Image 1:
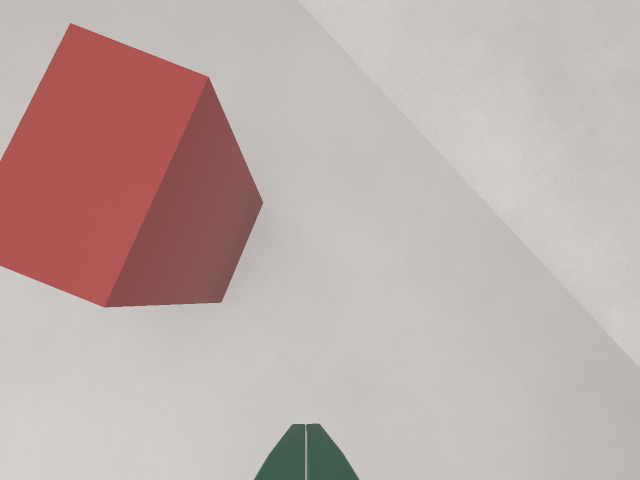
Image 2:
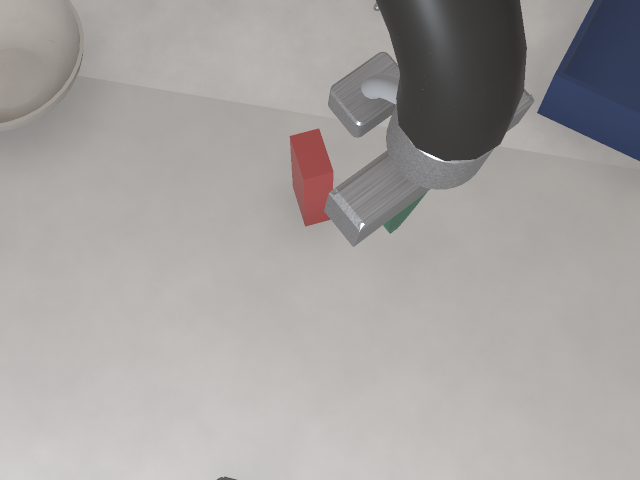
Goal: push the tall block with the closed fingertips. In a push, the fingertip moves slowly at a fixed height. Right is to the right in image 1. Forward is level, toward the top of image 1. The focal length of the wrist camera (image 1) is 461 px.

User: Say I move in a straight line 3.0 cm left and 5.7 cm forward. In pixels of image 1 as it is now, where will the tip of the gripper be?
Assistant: (198, 227)

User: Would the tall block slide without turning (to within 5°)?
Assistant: No.
